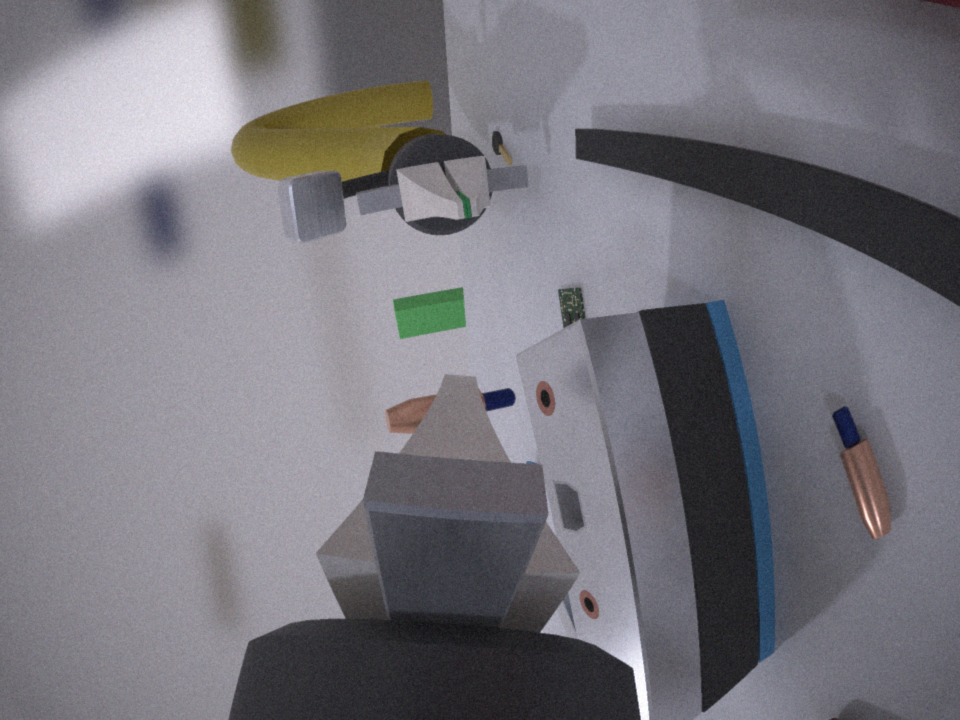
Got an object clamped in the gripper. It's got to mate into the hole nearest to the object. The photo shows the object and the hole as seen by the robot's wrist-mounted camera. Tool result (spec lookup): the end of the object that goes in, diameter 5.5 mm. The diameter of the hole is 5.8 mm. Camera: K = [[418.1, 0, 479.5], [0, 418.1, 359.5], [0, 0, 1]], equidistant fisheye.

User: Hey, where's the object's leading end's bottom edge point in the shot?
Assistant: (514, 402)

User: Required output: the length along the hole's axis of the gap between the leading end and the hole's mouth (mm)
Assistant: 11.5

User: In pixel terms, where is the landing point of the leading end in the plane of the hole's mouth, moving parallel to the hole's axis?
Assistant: (545, 389)

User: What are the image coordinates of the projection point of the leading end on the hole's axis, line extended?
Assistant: (512, 405)

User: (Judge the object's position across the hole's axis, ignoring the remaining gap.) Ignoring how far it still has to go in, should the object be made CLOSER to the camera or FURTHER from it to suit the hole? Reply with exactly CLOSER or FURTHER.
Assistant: FURTHER

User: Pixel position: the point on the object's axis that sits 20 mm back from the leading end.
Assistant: (449, 409)

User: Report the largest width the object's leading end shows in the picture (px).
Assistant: 13

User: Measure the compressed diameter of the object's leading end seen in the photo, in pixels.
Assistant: 6

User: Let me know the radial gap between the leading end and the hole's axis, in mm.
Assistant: 3.0
